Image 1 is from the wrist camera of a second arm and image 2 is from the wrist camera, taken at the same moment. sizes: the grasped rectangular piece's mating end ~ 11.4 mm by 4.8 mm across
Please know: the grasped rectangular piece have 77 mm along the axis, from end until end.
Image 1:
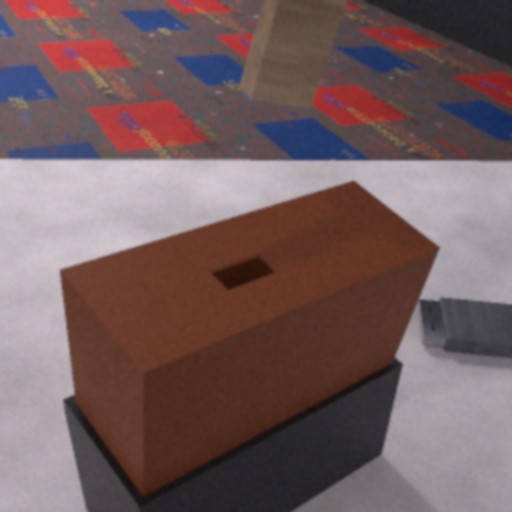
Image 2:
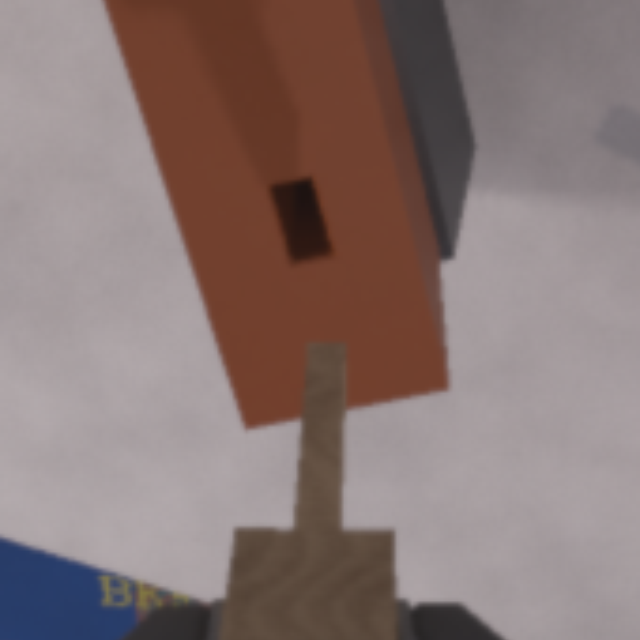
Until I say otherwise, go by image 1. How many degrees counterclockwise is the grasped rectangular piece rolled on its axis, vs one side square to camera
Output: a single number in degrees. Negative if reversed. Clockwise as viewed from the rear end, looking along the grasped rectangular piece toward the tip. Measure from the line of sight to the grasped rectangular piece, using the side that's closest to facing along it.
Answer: 31
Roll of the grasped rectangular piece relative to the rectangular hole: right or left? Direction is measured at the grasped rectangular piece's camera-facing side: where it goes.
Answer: Left
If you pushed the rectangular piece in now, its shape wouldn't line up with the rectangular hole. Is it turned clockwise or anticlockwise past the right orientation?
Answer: It's turned clockwise past it.
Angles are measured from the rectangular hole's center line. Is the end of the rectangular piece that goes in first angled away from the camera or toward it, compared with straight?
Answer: toward
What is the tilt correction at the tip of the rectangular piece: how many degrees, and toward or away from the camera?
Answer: 6° away from the camera
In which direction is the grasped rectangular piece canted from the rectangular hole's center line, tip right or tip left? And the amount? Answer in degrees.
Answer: 9 degrees left
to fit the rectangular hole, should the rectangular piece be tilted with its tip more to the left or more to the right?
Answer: right
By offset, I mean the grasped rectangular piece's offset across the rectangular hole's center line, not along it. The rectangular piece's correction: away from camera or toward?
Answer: Away from the camera.
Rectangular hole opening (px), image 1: (244, 271)
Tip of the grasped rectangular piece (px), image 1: (275, 97)
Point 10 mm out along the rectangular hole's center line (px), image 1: (249, 233)
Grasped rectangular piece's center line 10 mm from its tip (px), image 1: (294, 35)
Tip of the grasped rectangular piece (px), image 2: (326, 385)
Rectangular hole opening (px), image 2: (302, 221)
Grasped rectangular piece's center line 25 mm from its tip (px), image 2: (321, 472)
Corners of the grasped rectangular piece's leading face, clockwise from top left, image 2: (307, 343), (345, 343), (345, 426), (307, 425)
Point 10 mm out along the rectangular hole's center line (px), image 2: (301, 257)
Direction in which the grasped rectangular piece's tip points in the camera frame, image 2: [0.02, -0.43, 0.90]
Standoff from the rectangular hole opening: 4.05 cm
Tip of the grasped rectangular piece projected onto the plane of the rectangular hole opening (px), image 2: (328, 226)
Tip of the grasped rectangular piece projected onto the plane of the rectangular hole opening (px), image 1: (247, 282)
